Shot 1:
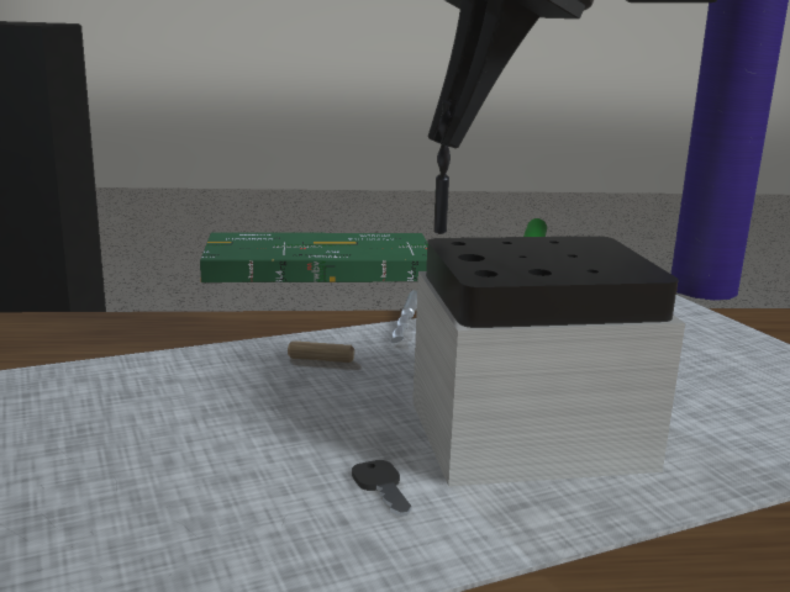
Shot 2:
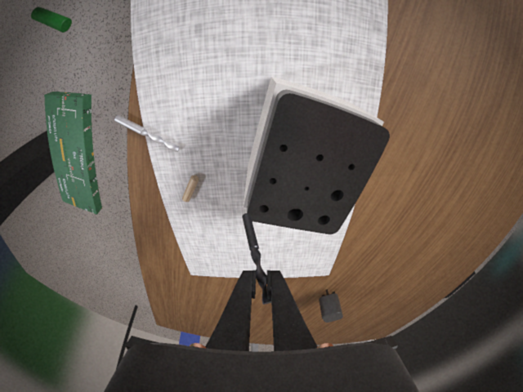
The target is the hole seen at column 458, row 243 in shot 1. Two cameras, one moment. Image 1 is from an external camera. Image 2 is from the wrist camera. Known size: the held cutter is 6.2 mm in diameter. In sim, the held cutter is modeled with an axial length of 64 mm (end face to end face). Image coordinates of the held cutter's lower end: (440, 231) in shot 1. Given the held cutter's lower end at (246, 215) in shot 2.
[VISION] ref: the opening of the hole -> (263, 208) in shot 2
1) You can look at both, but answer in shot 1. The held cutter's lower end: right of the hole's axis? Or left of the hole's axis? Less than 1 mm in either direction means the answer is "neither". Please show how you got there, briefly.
Leading end at (440, 231), hole at (458, 243)
Gap along the axis ≈ 3.0 mm
Pushed straight in, it lands at (439, 237)
Its miss has a component of 19.0 px left
Scale that way ≈ 2.14 px/mm
Offset = 19.0 / 2.14 = 8.9 mm
=> Left

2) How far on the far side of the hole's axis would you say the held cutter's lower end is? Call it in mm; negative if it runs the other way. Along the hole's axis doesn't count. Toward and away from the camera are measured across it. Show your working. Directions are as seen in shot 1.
Shot 1: leading end at (440, 231), hole at (458, 243)
Shot 2: leading end at (246, 215), hole at (263, 208)
Let g be the gap along the axis, d the offset away from shot 1's camera, and s the offset to the right in shot 1
s ≈ -8.9 mm
In shot 1 it looks 5.2 mm out along the axis: 0.97 g + 0.26 d = 5.2
In shot 2 it looks -12.3 mm across the axis (right is positive): -0.87 d + 0.49 s = -12.3
Solving: g = 2.9 mm, d = 9.1 mm
=> 9.1

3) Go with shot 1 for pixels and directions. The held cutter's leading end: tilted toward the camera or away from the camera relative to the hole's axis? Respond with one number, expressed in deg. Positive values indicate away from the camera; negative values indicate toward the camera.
15
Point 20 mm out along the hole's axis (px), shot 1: (461, 201)
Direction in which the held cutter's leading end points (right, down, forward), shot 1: [-0.01, 0.83, 0.55]
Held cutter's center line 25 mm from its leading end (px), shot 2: (253, 244)
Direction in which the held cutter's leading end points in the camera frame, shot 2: [-0.22, -0.66, 0.72]
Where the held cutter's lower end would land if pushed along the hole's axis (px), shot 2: (246, 212)
